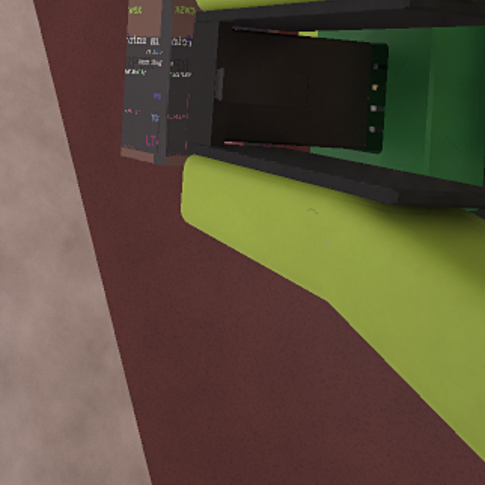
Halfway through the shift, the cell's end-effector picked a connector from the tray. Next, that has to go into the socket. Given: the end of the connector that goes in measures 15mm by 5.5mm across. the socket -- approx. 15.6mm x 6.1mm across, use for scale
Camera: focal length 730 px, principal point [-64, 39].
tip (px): [355, 95]
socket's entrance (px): [366, 97]
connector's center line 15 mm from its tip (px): [262, 87]
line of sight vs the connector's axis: 48 deg
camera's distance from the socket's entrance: 12.1 cm
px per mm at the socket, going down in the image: 7.0
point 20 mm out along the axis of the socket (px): [254, 88]
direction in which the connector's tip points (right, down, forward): [0.97, 0.09, 0.21]
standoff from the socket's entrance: 2.1 mm
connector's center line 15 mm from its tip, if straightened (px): [271, 88]
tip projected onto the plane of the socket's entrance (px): [366, 96]

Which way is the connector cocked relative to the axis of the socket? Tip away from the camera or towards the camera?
towards

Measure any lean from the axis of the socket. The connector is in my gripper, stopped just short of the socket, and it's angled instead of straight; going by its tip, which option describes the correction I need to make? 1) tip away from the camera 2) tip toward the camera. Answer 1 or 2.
1

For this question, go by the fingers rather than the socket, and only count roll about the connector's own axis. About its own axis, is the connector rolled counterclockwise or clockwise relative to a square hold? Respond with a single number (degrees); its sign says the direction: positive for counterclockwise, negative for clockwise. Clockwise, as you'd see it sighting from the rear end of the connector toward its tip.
0

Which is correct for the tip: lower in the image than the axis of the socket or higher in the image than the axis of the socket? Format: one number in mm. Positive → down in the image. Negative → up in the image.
-0.2

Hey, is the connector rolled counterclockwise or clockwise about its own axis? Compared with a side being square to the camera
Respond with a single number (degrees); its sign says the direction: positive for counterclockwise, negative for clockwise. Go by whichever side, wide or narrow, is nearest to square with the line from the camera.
0
